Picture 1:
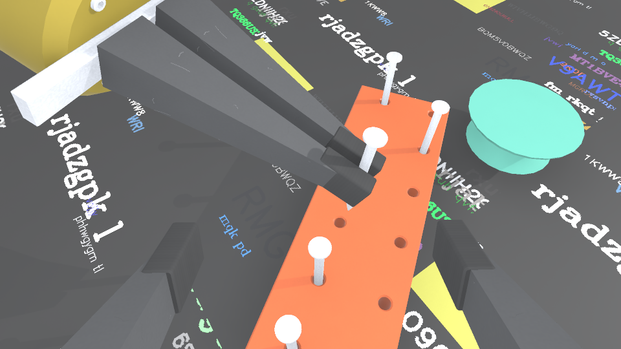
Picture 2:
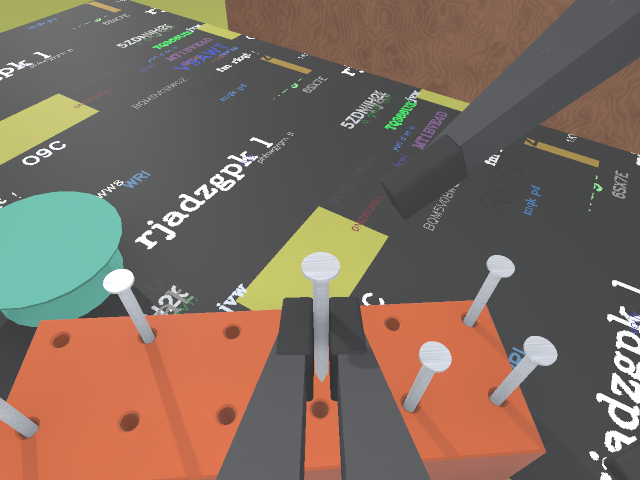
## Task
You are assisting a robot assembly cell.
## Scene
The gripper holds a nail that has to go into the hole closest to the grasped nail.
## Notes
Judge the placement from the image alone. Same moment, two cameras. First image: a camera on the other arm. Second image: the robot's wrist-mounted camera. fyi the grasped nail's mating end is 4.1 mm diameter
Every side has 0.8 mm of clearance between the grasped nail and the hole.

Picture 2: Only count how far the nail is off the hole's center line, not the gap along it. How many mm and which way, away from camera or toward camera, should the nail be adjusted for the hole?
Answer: 3.3 mm toward the camera.
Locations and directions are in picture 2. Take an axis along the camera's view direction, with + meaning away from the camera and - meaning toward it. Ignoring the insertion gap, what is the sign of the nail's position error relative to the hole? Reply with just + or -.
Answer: +
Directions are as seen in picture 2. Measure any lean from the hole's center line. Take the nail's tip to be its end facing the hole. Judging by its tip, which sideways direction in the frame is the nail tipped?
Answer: Right
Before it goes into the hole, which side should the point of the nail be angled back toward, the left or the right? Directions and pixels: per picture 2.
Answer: It should be angled back toward the left.
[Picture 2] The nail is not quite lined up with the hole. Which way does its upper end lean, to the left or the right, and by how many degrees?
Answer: To the left, 3°
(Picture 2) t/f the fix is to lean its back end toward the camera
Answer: true
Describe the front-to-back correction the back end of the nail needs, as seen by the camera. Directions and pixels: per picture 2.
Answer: Leaning toward the camera
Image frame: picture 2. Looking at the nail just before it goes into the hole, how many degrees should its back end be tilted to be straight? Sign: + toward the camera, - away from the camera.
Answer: +5°
